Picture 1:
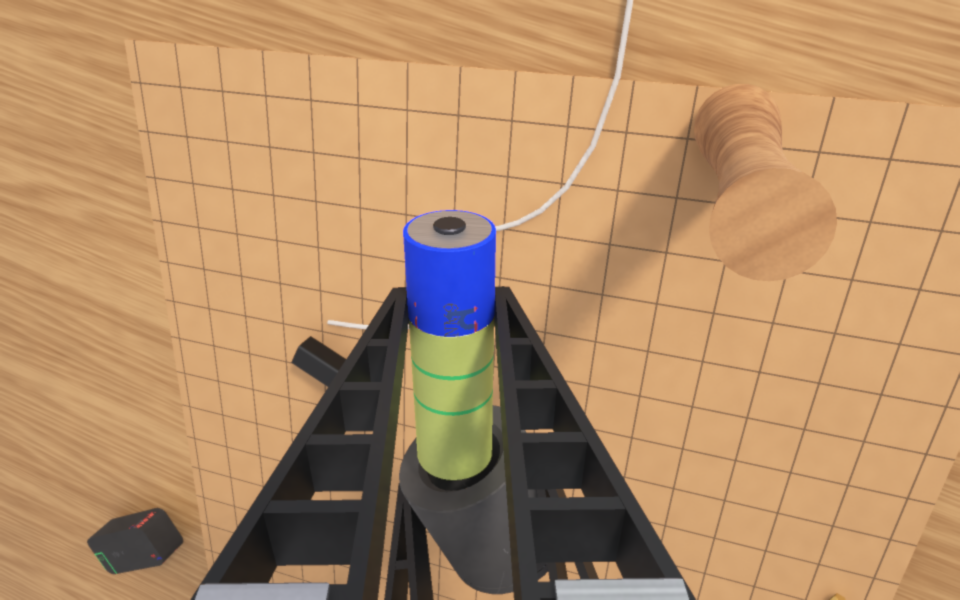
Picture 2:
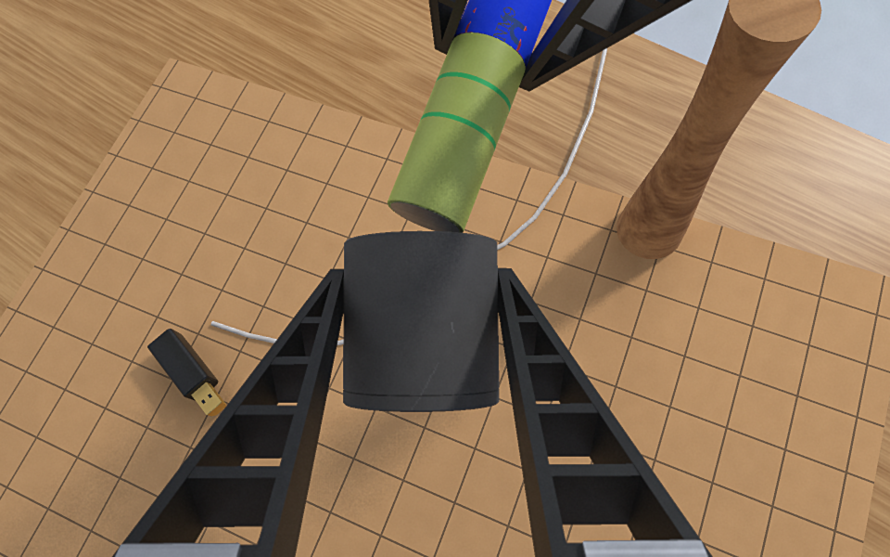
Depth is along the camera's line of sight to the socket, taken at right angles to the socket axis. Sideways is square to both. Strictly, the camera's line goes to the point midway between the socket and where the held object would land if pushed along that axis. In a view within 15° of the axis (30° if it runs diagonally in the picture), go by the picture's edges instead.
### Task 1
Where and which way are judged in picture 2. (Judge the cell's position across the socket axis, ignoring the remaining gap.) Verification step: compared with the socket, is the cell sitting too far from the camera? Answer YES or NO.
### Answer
NO
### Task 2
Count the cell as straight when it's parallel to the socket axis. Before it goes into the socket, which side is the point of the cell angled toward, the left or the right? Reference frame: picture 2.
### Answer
It's angled toward the left.
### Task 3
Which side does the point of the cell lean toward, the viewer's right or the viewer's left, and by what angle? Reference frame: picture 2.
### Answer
The viewer's left, 21°
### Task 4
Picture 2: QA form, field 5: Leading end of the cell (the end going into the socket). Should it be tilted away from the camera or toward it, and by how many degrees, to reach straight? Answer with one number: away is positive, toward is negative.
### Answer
4°
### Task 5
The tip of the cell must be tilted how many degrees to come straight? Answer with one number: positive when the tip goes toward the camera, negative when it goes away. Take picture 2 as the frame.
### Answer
-4°
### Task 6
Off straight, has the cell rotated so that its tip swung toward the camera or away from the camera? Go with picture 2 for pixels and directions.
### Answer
Toward the camera
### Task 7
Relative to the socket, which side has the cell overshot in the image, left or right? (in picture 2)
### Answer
Right
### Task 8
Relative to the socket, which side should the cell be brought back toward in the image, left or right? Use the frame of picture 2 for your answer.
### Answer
Left
